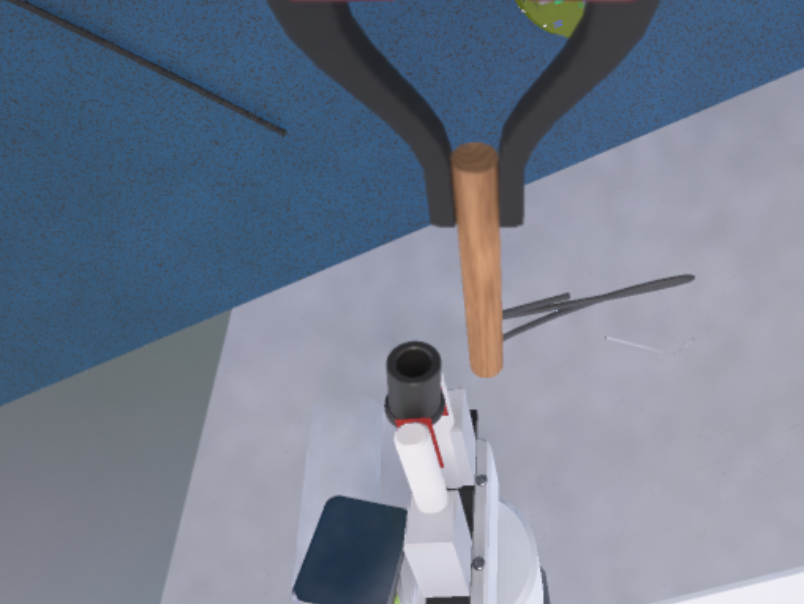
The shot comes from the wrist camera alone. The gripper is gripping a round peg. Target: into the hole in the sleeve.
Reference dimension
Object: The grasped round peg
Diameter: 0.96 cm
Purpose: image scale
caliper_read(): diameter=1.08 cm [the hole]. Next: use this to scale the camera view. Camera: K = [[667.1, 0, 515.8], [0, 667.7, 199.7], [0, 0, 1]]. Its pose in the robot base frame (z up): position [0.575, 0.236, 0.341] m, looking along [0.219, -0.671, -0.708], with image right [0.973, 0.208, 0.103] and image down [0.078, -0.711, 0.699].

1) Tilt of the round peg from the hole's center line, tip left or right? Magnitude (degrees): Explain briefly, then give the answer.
Tip at (486, 363)
50 mm back along its center line: (479, 249)
If it were straight, that would be at (497, 232)
The difference has a component of 17.8 px left
At about 4.21 px/mm, that's 17.8 / 4.21 = 4.2 mm
Its rear end leans asin(4.2 / 50) = 5° that way, so its tip points right
So: right, 5°
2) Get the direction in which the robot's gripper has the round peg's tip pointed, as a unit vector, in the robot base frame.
[0.21, -0.98, -0.01]
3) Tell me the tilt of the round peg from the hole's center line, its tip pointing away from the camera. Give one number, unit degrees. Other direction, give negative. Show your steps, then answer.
If it were straight, the round peg would be seen about 38° from end-on
It's seen about 31° from end-on
Its rear end leans 38 - 31 = 7° toward the camera, so its tip points away from the camera
So: 7
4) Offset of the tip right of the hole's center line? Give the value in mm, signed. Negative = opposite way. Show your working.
Tip at (486, 363), hole at (413, 361)
Gap along the axis ≈ 15.5 mm
Pushed straight in, it lands at (484, 395)
Its miss has a component of 71.0 px right
Scale that way ≈ 3.27 px/mm
Offset = 71.0 / 3.27 = 21.7 mm
So: 21.7
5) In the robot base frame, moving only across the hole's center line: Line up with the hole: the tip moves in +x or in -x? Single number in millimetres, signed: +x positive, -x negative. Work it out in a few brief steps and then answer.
Move right ≈ -21.7 mm, along [0.99, 0.13, 0.05]
Move away from the camera ≈ 12.5 mm, along [0.06, -0.09, -0.99]
x: -21.7 × 0.99 + 12.5 × 0.06 = -20.7 mm
So: -20.7
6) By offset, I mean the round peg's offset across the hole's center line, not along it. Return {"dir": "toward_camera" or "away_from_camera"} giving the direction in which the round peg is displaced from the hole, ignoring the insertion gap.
{"dir": "toward_camera"}
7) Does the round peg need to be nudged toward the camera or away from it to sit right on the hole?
Away from it
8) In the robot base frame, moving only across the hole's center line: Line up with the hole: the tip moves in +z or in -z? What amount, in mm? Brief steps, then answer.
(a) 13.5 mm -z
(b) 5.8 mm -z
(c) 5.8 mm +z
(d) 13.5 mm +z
Move right ≈ -21.7 mm, along [0.99, 0.13, 0.05]
Move away from the camera ≈ 12.5 mm, along [0.06, -0.09, -0.99]
z: -21.7 × 0.05 + 12.5 × -0.99 = -13.5 mm
So: a
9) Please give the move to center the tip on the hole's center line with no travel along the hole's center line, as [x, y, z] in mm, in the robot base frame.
[-20.7, -3.9, -13.5]
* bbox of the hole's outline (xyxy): [396, 348, 431, 376]
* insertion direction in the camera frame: [-0.08, 0.78, 0.62]
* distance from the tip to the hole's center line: 25.0 mm
